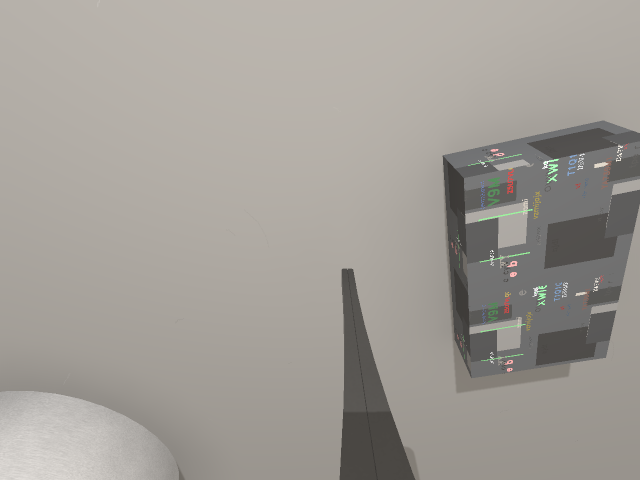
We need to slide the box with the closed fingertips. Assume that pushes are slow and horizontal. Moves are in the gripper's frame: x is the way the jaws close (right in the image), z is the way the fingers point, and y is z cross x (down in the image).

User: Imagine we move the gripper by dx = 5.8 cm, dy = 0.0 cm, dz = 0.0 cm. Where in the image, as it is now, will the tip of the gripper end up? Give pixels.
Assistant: [498, 271]

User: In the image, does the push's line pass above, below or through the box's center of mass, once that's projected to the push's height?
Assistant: Through it

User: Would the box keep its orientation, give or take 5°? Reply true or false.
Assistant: true

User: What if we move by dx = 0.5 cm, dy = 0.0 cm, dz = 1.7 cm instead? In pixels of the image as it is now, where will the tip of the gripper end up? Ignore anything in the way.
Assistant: [354, 249]
